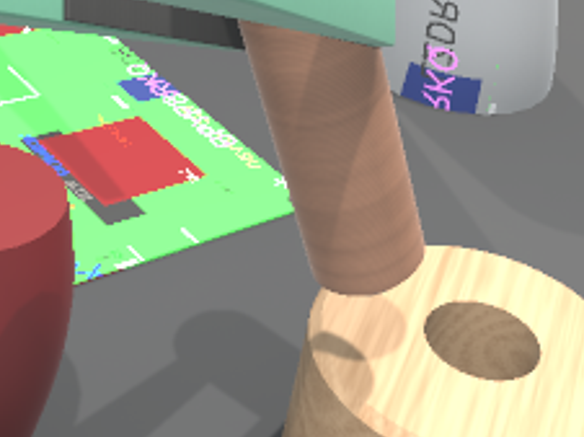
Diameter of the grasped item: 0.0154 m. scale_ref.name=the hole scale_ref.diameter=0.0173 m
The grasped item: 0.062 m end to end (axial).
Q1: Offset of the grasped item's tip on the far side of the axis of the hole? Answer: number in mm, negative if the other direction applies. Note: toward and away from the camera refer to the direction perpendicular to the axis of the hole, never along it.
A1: -10
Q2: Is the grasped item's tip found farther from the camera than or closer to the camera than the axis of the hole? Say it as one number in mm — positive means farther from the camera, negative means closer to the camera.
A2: -10
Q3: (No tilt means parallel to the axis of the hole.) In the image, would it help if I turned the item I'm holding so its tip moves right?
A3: No
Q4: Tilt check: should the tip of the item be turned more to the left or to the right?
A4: left
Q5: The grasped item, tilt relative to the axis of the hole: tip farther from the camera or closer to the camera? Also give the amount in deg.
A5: Farther, 9.3°
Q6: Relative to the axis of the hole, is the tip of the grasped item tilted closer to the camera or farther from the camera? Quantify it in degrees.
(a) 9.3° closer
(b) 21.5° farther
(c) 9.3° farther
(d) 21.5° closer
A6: c
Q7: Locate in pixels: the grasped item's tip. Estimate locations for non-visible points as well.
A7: (370, 265)
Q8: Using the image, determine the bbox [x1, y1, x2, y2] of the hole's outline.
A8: [424, 301, 540, 380]
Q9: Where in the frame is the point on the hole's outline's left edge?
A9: (424, 322)
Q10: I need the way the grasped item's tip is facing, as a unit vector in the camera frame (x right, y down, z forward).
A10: [0.19, 0.80, 0.57]
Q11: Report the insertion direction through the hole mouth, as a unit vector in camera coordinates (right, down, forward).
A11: [-0.20, 0.84, 0.51]
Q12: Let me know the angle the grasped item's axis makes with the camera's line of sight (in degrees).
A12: 50.1°
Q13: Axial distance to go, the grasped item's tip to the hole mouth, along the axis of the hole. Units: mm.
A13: 14 mm
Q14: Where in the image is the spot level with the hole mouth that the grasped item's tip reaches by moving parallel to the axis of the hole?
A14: (350, 344)
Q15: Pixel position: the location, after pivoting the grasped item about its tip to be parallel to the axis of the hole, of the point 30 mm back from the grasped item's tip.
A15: (419, 69)
